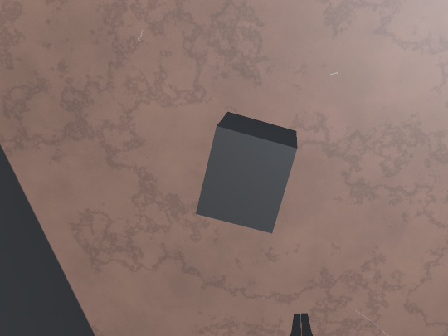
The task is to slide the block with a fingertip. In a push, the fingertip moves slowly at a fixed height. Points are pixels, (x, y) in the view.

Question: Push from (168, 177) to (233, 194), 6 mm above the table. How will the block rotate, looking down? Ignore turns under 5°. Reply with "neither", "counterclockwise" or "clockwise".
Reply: counterclockwise
